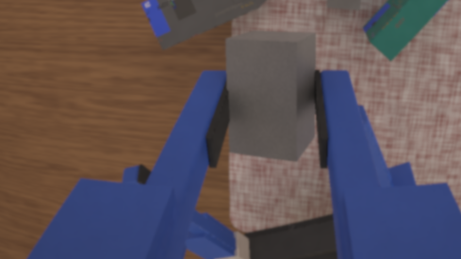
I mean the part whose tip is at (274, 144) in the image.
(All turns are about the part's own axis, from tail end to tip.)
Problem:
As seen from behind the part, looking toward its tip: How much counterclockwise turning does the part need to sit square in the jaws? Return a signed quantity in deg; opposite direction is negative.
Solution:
+16.4

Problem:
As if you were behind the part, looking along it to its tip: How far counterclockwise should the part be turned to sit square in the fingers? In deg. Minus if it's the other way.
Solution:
+16.4
